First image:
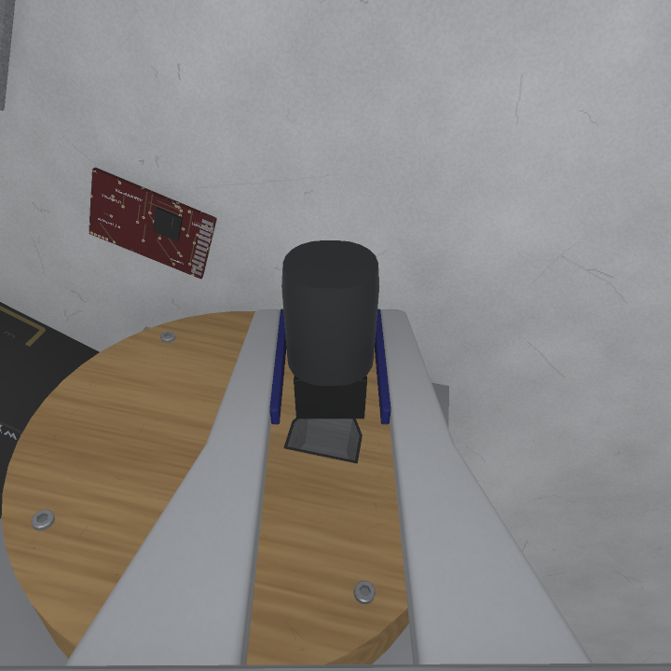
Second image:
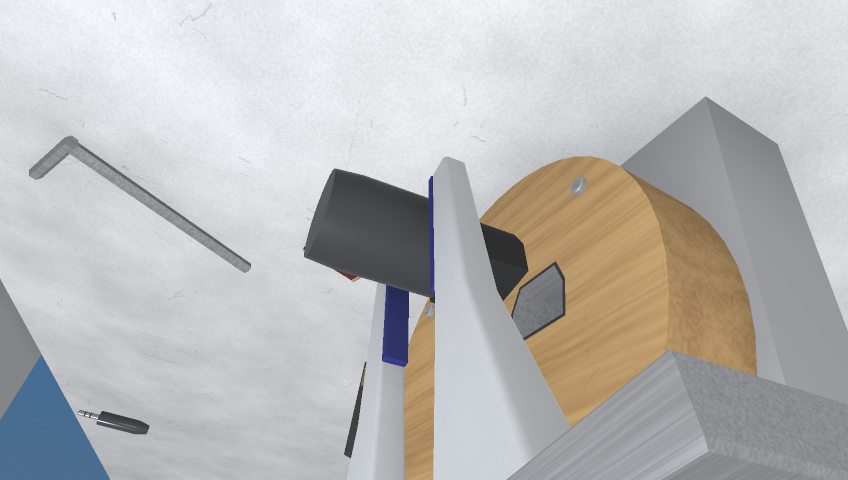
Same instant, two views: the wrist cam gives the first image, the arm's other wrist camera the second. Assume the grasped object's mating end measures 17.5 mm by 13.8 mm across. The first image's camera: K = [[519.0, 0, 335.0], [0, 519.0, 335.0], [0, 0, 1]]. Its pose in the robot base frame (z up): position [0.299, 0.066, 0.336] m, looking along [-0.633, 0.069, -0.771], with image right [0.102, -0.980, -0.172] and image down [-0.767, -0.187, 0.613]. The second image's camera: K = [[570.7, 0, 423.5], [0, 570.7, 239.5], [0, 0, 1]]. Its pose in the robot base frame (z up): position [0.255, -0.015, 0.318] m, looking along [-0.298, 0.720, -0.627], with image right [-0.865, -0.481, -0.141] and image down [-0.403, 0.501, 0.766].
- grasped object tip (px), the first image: (330, 398)
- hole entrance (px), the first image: (326, 432)
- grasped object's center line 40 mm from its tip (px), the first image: (330, 278)
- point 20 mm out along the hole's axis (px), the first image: (333, 380)
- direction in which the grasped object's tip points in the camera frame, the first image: [-0.01, 0.73, 0.68]
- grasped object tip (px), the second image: (504, 273)
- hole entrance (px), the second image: (536, 303)
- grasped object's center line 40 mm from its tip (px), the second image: (337, 219)
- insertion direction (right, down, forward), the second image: [0.87, 0.40, 0.30]
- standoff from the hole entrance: 8.7 mm
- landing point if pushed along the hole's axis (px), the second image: (535, 287)
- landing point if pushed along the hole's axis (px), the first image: (327, 420)

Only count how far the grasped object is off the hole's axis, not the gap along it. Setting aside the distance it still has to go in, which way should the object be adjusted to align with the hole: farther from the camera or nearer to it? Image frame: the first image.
Nearer

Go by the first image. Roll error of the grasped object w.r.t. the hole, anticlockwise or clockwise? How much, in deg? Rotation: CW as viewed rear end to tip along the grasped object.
anticlockwise, 10°

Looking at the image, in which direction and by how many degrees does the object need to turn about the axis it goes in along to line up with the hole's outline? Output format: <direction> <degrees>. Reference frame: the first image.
clockwise 10

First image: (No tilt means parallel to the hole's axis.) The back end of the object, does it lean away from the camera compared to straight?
No

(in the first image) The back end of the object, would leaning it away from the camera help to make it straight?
Yes

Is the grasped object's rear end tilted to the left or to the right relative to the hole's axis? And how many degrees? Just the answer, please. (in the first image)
left, 5°

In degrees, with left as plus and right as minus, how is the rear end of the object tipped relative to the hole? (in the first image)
+5°
